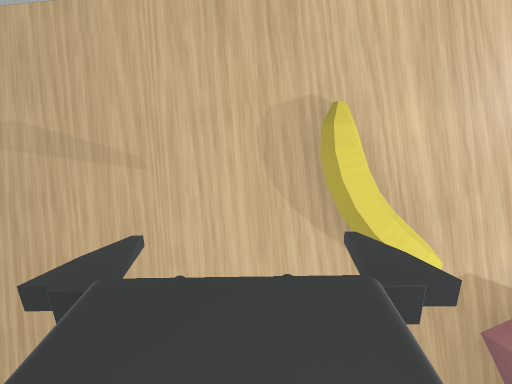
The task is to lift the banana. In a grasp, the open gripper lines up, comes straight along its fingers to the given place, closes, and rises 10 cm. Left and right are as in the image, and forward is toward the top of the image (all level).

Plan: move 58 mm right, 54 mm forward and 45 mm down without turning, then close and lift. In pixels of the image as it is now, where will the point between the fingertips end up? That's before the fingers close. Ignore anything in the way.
(340, 144)

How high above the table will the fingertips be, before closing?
10 mm

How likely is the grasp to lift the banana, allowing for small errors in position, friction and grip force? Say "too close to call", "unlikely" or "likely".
likely

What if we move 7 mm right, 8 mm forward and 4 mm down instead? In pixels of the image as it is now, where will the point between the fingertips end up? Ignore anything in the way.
(258, 220)

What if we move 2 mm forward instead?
(244, 234)
